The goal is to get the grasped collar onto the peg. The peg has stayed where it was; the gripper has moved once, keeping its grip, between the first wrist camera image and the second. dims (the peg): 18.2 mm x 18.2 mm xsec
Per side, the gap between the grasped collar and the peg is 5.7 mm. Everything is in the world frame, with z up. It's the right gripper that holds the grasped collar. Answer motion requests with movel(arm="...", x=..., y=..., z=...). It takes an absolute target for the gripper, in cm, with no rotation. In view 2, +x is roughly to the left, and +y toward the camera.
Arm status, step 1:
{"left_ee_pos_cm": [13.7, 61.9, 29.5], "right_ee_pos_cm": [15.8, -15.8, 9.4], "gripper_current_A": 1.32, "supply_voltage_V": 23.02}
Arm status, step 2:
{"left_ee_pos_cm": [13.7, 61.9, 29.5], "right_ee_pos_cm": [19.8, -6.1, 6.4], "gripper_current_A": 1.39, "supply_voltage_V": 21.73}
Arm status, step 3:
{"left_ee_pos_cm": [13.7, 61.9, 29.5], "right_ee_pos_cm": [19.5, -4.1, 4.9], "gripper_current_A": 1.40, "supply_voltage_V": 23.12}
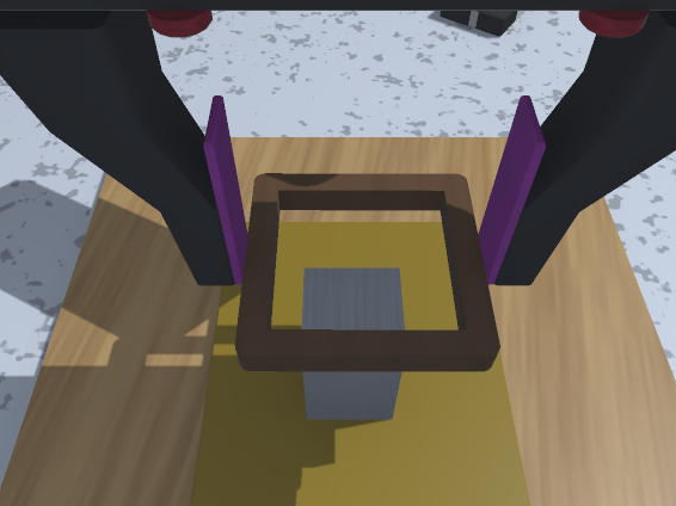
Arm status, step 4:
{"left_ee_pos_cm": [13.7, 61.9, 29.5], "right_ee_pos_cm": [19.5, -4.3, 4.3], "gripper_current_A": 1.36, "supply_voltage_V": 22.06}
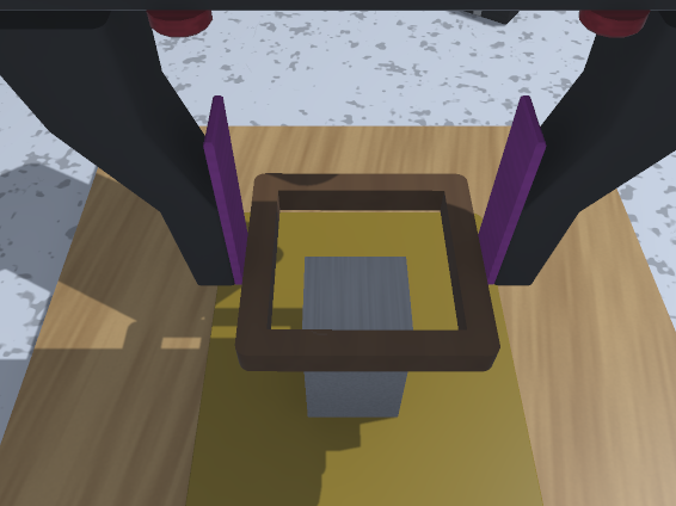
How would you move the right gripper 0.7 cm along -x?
movel(arm="right", x=18.8, y=-4.3, z=4.3)
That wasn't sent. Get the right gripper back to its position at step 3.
movel(arm="right", x=19.5, y=-4.1, z=4.9)
